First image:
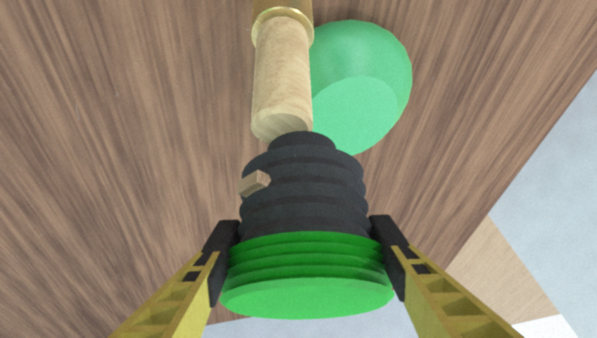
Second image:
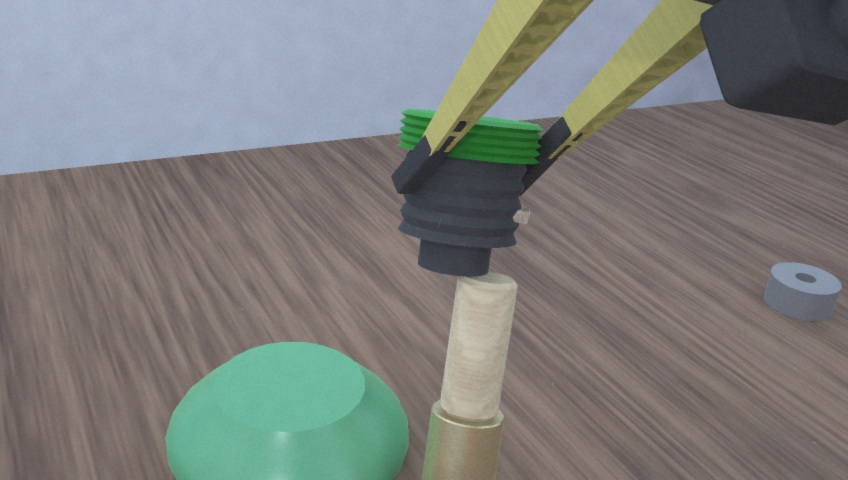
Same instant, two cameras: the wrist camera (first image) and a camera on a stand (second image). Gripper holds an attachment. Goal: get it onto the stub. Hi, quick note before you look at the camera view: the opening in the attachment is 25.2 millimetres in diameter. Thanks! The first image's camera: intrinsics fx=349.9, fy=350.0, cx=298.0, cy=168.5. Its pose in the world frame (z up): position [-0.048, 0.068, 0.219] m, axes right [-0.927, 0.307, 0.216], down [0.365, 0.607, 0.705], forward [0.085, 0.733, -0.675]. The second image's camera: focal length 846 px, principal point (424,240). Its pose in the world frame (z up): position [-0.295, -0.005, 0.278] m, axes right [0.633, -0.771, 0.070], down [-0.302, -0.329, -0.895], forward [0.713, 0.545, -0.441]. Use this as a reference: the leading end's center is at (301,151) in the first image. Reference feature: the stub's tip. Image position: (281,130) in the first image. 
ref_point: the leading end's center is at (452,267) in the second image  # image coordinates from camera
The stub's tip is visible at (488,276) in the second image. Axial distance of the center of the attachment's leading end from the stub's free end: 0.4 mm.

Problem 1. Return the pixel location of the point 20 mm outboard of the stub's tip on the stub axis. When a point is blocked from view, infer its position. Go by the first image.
(281,173)
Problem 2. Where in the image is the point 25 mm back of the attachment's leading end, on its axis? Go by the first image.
(303,204)
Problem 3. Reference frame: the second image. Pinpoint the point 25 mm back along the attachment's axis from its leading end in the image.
(460,208)
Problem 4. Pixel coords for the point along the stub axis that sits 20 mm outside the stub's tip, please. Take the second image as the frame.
(495,229)
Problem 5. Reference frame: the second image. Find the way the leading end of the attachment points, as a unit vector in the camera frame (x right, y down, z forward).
[-0.12, 0.98, 0.18]
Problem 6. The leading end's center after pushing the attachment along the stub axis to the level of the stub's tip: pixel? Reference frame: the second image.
(452,268)
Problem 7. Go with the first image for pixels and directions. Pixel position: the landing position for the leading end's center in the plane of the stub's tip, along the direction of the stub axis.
(301,151)
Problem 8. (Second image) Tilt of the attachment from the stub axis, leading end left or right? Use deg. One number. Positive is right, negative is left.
1
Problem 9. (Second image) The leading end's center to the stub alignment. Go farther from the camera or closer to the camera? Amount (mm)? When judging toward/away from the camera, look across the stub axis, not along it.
6 mm closer
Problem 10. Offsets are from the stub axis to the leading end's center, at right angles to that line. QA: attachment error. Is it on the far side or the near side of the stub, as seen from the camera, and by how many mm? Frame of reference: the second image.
Far side, 6 mm
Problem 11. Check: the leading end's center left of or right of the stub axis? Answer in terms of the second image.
Left
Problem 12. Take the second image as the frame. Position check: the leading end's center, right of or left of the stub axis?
Left
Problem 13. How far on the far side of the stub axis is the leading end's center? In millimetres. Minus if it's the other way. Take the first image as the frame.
14
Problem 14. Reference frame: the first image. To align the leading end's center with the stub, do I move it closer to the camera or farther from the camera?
Closer
